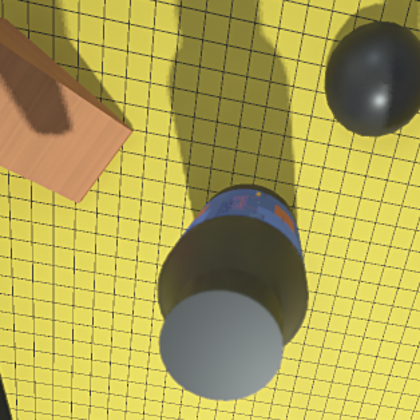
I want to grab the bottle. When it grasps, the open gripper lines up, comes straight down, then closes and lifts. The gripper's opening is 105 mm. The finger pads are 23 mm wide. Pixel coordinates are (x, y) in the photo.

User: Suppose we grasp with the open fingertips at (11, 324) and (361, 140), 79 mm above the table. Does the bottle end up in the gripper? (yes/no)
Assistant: no
